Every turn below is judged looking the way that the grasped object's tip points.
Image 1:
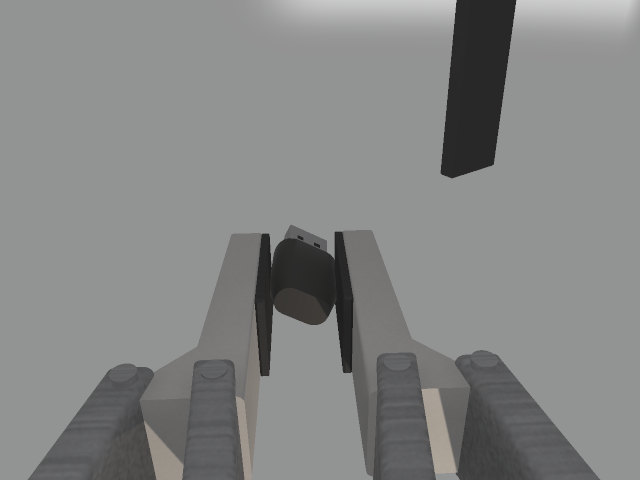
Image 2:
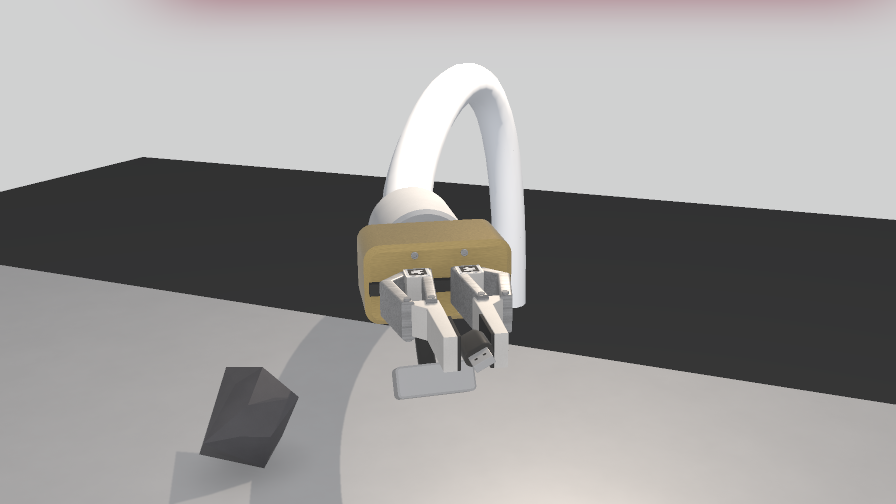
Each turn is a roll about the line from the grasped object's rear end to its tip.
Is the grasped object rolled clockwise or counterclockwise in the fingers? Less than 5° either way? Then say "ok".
clockwise
